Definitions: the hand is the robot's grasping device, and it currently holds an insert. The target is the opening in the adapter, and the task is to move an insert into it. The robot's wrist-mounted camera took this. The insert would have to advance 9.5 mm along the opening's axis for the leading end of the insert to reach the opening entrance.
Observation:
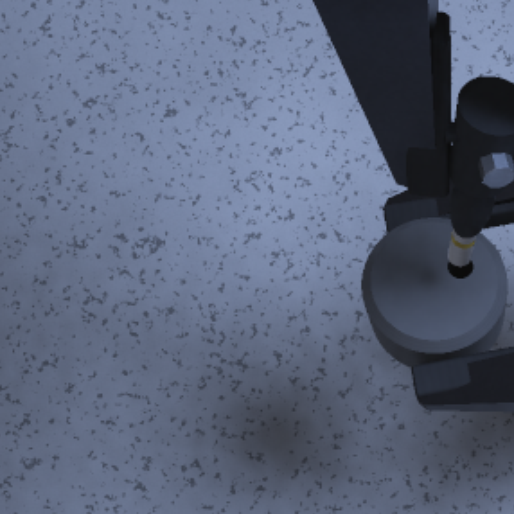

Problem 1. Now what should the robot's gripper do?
Swing the insert's tail end 8° to the left and 9° toward the viewer, pivoting on its tip. Shift the insert 2.0 mm away from the viewer. Then slide it straight in.
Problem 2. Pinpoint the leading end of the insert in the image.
x=459, y=257
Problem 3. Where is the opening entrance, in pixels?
x=460, y=266
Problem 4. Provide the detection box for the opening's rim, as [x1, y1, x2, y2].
[447, 255, 472, 278]
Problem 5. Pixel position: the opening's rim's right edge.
x=472, y=266
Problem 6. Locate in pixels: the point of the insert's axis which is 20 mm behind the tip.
x=473, y=196
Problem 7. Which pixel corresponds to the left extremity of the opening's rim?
x=447, y=266
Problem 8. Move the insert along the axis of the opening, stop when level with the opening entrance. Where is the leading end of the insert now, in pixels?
x=459, y=275
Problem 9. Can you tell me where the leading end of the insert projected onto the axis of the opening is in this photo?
x=459, y=247
